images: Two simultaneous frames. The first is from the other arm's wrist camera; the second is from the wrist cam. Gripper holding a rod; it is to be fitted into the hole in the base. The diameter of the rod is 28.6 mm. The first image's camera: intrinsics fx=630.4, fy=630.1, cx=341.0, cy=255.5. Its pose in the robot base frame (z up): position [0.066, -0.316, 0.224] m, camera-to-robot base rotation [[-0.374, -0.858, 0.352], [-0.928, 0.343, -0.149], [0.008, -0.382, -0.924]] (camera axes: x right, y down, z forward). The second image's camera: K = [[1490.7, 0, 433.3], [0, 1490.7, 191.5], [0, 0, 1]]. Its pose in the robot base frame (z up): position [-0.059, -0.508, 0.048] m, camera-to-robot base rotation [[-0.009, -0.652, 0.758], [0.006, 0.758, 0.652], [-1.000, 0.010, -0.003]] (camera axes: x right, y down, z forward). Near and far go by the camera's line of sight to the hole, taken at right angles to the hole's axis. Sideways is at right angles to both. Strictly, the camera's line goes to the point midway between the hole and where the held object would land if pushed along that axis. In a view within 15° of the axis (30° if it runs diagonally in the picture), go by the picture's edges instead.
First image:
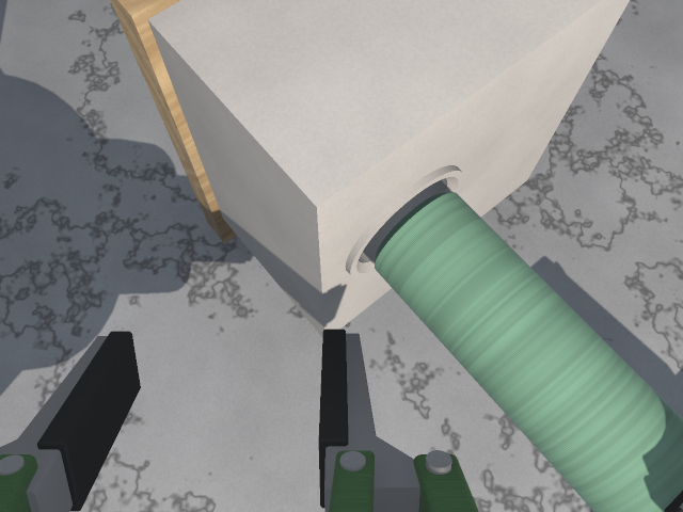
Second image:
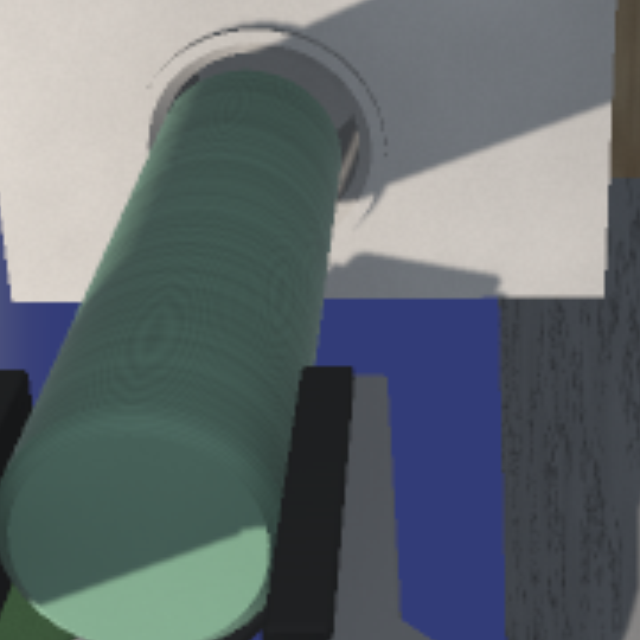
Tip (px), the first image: [411, 227]
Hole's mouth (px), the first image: [408, 226]
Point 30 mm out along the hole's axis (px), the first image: [488, 311]
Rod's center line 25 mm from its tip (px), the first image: [478, 298]
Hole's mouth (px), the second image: [260, 150]
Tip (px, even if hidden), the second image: [251, 152]
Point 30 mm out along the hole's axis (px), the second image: [238, 229]
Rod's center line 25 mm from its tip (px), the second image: [232, 217]
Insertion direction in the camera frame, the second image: [-0.01, -0.39, 0.92]
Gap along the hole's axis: 1.0 mm
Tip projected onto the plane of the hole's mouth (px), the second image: [251, 150]
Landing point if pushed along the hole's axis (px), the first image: [408, 224]
